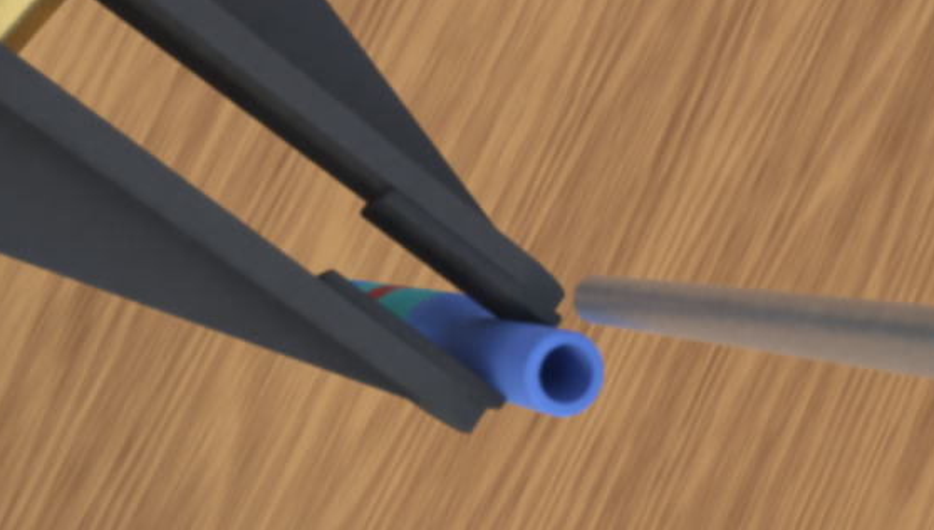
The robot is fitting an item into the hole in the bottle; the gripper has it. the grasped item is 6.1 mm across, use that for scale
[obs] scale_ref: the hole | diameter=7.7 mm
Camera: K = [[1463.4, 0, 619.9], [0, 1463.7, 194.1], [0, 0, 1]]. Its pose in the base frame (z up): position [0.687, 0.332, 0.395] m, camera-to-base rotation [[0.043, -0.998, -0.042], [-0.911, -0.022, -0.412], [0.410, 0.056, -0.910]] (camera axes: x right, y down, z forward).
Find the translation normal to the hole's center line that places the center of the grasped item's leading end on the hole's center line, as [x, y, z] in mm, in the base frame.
[-9.8, 0.4, 0.7]
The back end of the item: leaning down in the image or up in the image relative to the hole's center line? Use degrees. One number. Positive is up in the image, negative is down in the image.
0
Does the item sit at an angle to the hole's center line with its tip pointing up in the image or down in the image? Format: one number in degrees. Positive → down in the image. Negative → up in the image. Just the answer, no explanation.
0
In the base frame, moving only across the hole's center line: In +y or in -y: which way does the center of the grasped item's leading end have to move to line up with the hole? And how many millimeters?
+y, 0.4 mm
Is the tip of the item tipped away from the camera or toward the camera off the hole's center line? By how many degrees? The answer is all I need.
toward, 1 degree
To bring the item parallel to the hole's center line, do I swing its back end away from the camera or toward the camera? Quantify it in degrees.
toward, 1 degree
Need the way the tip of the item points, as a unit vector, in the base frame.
[-0.06, 0.05, -1.00]
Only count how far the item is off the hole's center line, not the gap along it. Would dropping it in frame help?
Yes
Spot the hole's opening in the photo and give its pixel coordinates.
(566, 373)
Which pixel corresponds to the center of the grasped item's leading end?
(595, 299)
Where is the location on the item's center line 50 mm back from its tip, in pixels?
(834, 329)
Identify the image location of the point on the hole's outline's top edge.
(571, 344)
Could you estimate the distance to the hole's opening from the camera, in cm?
18.8 cm
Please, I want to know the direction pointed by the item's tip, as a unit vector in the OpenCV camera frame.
[-0.46, 0.01, 0.89]
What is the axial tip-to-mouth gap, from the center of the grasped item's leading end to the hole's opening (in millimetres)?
7.6 mm
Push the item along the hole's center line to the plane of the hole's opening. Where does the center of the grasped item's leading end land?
(570, 296)
